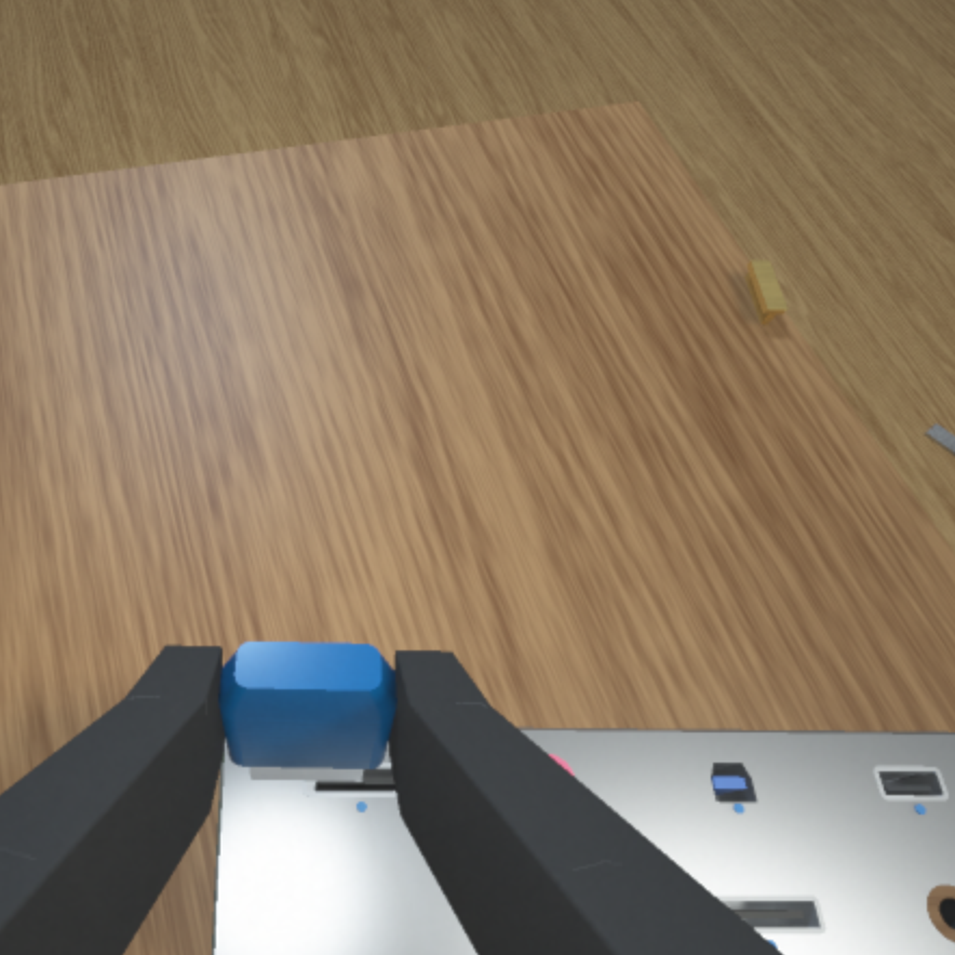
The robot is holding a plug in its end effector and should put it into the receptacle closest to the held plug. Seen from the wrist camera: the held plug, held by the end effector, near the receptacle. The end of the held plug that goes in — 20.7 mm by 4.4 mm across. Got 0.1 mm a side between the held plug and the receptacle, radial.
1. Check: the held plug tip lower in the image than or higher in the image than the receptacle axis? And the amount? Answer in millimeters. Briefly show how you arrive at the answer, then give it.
Leading end at [306, 770], receptacle at [360, 779]
Gap along the axis ≈ 5.0 mm
Pushed straight in, it lands at [305, 774]
Its miss has a component of 4.9 px toward the top of the picture
Scale that way ≈ 5.22 px/mm
Offset = 4.9 / 5.22 = 0.9 mm
Answer: 0.9 mm higher
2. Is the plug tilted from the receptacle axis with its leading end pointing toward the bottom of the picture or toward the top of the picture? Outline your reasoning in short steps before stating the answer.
Leading end at [306, 770]
30 mm back along its center line: [307, 689]
If it were straight, that would be at [315, 736]
The difference has a component of 48.2 px toward the top of the picture
At about 6.49 px/mm, that's 48.2 / 6.49 = 7.4 mm
Its tail end leans asin(7.4 / 30) = 14° that way, so its leading end points toward the bottom of the picture
Answer: Down
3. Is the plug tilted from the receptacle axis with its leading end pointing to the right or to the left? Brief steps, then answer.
Leading end at [306, 770]
30 mm back along its center line: [307, 689]
If it were straight, that would be at [315, 736]
The difference has a component of 7.4 px to the left
At about 6.6 px/mm, that's 7.4 / 6.6 = 1.1 mm
Its tail end leans asin(1.1 / 30) = 2° that way, so its leading end points to the right
Answer: Right
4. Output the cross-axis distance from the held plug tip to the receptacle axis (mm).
10.9
